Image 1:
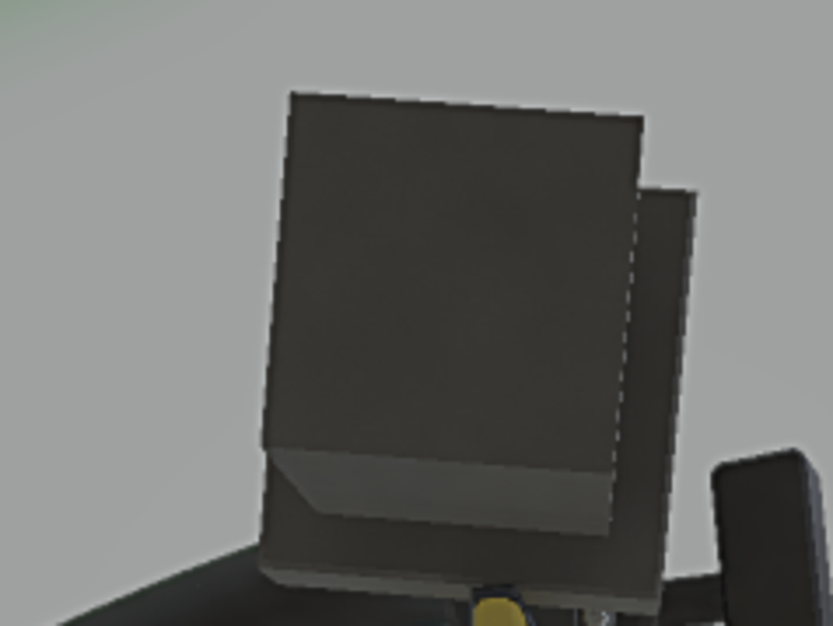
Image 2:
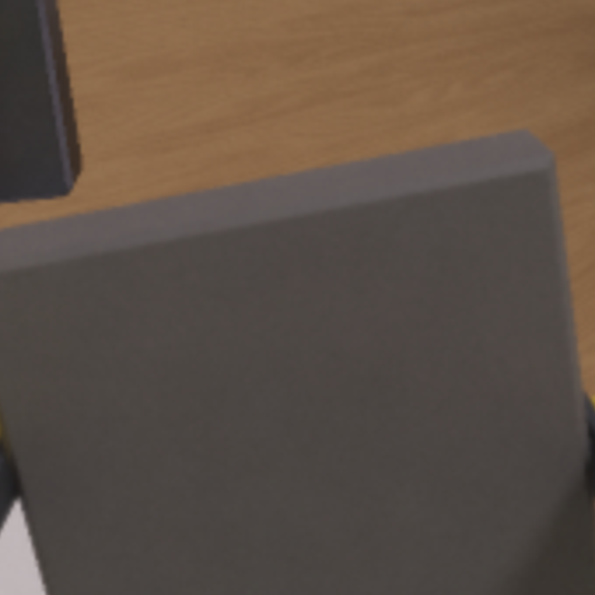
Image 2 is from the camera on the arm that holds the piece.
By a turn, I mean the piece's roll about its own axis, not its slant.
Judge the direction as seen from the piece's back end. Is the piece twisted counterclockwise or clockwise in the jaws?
Counterclockwise
